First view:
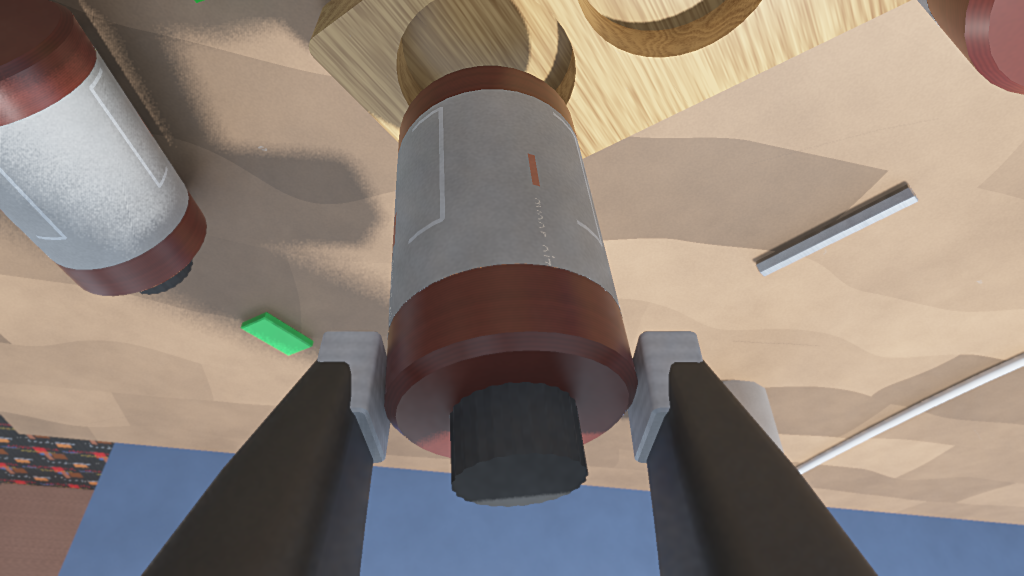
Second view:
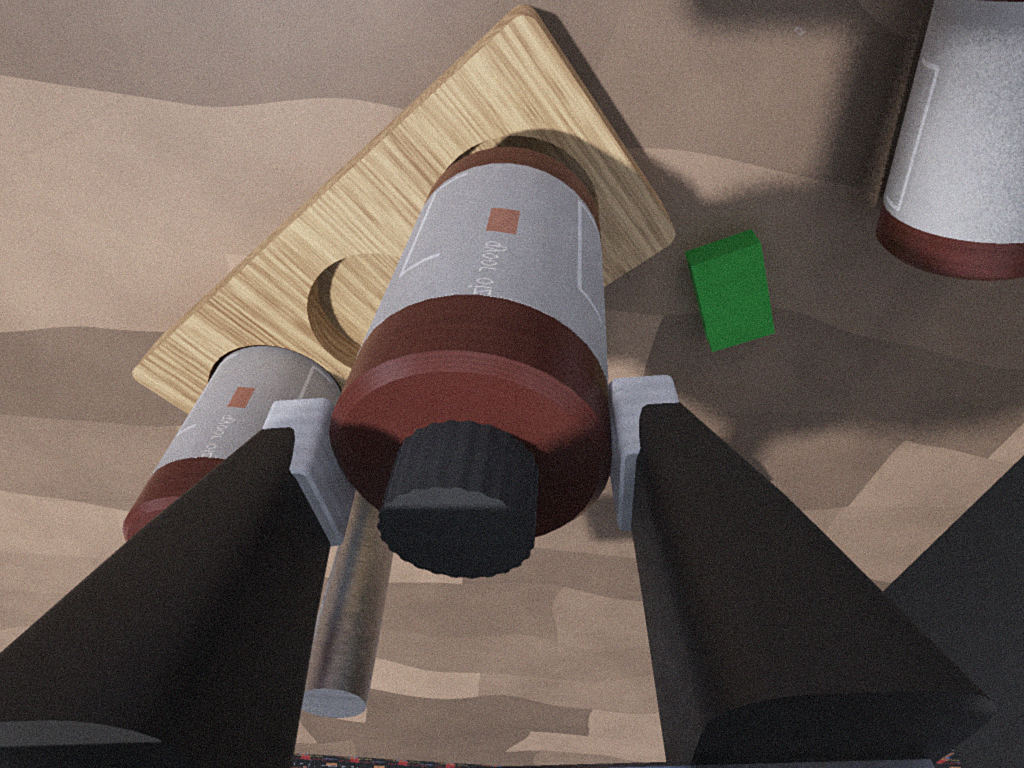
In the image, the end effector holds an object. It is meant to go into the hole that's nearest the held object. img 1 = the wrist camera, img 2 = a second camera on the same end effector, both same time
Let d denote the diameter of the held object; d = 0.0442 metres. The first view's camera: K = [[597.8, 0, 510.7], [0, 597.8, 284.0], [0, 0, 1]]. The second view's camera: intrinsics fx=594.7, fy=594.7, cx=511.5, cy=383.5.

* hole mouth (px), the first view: [486, 76]
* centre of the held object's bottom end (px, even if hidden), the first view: [487, 140]
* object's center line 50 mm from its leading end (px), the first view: [501, 293]
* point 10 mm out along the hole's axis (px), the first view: [485, 99]
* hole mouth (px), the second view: [515, 222]
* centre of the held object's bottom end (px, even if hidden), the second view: [511, 232]
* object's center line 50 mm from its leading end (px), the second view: [487, 359]
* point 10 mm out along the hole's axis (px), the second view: [515, 239]
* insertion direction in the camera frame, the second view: [0.00, -0.64, 0.77]
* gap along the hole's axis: 18.9 mm
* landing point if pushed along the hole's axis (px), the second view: [511, 202]
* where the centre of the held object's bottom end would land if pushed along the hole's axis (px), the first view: [488, 96]
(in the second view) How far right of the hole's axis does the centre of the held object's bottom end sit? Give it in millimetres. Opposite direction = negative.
-1.0
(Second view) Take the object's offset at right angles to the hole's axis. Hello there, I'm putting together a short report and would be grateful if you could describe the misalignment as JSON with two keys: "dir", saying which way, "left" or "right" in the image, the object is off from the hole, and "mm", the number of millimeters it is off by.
{"dir": "left", "mm": 1.0}
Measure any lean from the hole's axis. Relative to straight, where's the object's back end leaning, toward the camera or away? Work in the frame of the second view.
It's leaning away from the camera.
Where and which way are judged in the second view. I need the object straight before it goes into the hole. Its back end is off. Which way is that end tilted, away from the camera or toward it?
Away from the camera.
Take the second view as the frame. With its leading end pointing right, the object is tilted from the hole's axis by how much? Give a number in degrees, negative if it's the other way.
4.7
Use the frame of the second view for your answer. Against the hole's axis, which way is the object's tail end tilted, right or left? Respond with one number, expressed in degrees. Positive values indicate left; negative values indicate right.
4.7
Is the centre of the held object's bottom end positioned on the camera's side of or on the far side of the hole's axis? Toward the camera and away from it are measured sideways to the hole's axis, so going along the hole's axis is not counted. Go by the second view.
camera's side
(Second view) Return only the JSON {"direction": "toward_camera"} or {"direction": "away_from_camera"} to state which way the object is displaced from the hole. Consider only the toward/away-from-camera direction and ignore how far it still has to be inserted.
{"direction": "toward_camera"}
